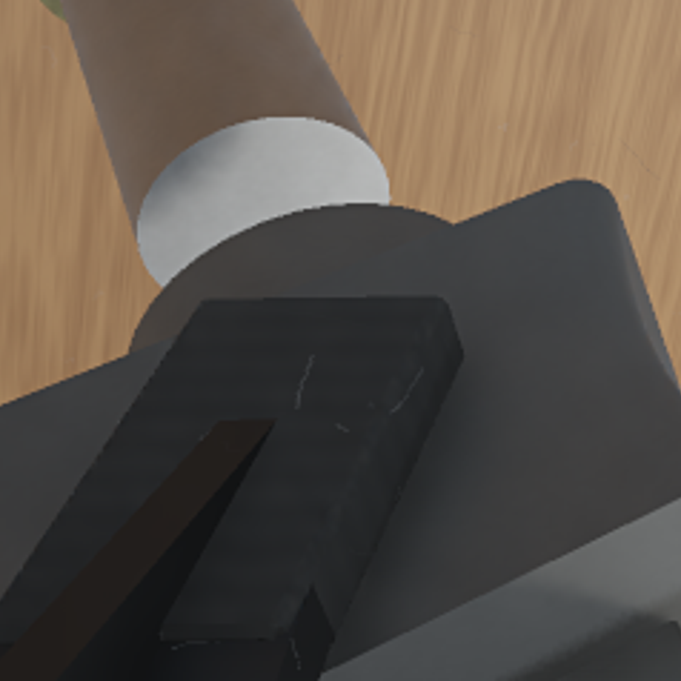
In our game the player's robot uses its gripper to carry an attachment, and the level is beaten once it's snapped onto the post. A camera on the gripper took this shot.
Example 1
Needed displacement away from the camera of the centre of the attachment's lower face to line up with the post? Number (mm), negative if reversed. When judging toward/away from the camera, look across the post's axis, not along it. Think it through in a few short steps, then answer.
Leading end at [328, 347], post at [268, 216]
Gap along the axis ≈ 21.9 mm
Pushed straight on, it lands at [260, 189]
Its miss has a component of 27.8 px closer to the camera
Scale that way ≈ 10.32 px/mm
Offset = 27.8 / 10.32 = 2.7 mm
So: +2.7
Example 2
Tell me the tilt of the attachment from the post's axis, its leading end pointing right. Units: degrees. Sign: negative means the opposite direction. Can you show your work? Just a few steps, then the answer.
Leading end at [328, 347]
30 mm back along its center line: [419, 664]
If it were straight, that would be at [455, 642]
The difference has a component of 42.3 px left
At about 19.55 px/mm, that's 42.3 / 19.55 = 2.2 mm
Its tail end leans asin(2.2 / 30) = 4° that way, so its leading end points right
So: +4
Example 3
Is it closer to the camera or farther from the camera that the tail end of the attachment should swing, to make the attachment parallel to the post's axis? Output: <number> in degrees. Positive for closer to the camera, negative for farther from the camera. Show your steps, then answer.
If it were straight, the attachment would be seen about 39° from end-on
It's seen about 40° from end-on
Its tail end leans 40 - 39 = 1° farther from the camera, so its leading end points closer to the camera
So: +1
